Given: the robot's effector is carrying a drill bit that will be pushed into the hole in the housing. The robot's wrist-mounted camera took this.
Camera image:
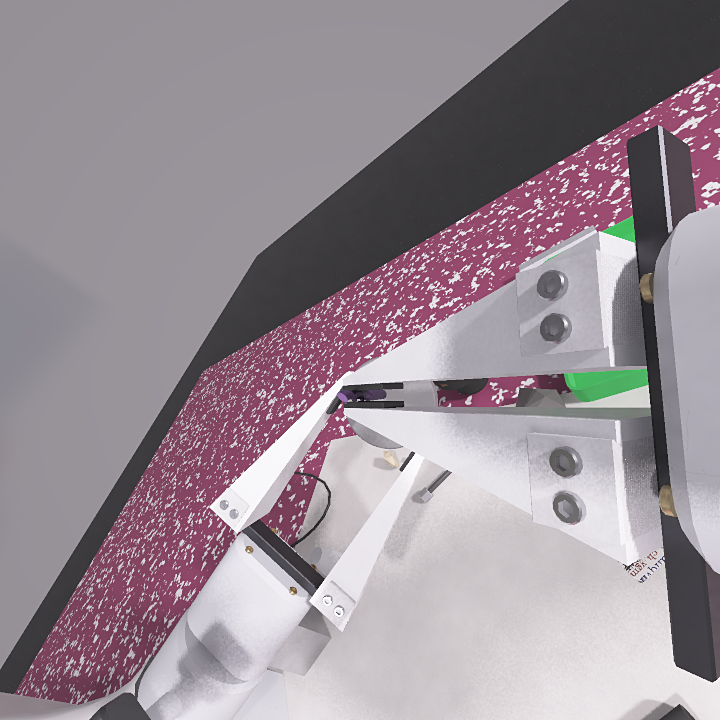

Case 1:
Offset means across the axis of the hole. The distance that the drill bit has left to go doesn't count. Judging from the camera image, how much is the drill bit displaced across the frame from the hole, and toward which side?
2.3 mm toward the right
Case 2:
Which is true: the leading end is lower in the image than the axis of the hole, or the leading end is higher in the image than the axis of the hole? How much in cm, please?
higher, 0.03 cm
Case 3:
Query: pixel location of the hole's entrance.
(381, 394)
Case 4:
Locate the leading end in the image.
(381, 394)
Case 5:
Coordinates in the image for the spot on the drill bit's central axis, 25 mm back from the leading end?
(370, 395)
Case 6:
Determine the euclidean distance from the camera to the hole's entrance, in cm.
22.7 cm
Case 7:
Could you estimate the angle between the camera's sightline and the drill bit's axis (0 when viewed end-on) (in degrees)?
12°
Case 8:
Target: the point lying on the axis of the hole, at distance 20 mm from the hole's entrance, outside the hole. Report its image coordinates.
(373, 395)
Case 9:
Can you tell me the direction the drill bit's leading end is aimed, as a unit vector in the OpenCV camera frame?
[0.26, 0.06, 0.96]
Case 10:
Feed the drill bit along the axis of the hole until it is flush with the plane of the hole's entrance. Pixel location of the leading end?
(386, 393)
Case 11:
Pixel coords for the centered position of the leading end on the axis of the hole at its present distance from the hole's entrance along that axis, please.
(377, 394)
